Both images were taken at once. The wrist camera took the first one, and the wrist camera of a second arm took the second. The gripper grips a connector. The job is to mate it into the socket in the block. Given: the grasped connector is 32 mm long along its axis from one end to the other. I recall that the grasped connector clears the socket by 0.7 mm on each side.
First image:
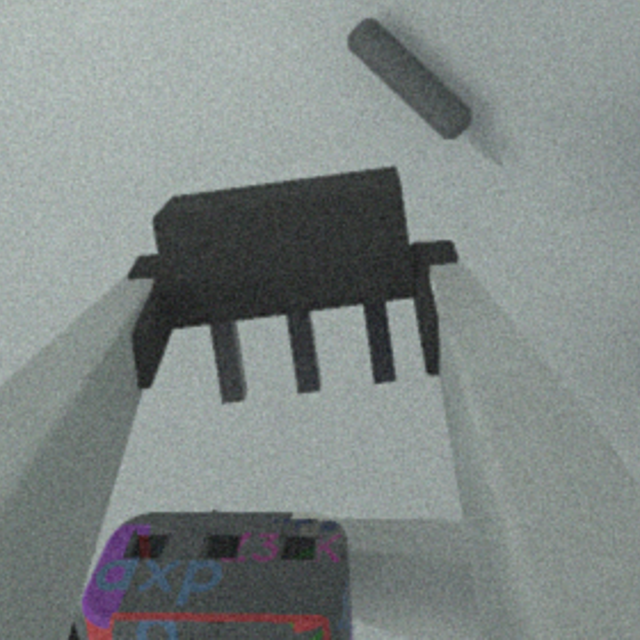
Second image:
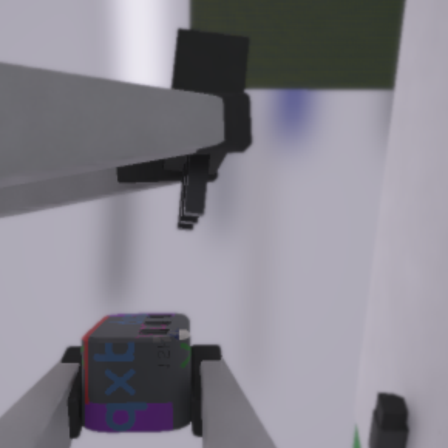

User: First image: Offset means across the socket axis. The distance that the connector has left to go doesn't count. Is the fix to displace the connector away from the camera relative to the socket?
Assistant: No

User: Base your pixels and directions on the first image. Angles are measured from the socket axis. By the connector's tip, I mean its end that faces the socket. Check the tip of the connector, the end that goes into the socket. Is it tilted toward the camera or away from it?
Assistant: Toward the camera

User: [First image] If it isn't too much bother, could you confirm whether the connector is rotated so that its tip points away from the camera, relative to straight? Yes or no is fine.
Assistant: No

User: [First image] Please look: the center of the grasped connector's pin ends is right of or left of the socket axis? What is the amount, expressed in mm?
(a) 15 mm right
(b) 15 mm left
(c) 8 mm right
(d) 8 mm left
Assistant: a

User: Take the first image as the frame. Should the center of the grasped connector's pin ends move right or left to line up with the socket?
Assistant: left

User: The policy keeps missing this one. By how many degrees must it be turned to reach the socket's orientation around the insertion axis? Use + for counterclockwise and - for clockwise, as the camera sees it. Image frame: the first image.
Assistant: -4°

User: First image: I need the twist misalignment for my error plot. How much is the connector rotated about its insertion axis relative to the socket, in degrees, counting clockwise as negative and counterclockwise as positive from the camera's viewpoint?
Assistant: 4°

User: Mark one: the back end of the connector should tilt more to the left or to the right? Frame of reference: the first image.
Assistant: right
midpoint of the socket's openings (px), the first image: [223, 543]
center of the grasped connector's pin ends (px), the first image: [309, 387]
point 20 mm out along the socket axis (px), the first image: [212, 431]
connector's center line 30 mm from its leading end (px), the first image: [281, 203]
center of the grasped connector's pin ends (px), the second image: [188, 222]
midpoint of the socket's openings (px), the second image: [157, 323]
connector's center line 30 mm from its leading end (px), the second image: [202, 82]
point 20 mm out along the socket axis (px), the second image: [156, 236]
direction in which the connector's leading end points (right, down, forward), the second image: [-0.10, 0.99, -0.12]
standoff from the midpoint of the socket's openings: 22 mm
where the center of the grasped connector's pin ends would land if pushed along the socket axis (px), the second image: [190, 332]
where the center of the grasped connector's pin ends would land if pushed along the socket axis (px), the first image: [317, 508]
